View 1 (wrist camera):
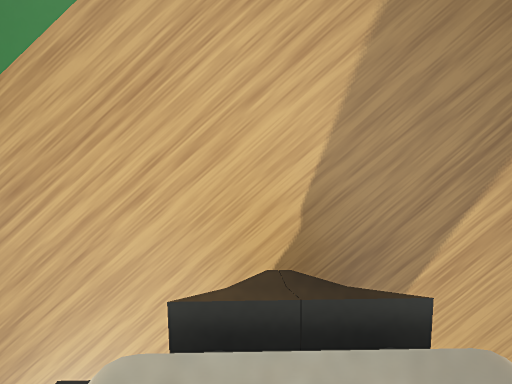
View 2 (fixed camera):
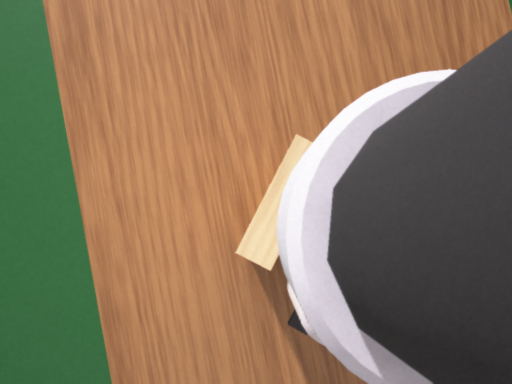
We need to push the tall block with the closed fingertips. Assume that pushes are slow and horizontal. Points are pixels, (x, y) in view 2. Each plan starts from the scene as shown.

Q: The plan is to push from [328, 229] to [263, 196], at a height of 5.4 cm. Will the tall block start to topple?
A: Yes

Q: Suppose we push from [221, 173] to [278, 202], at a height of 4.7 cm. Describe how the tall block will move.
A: It starts to tip over.
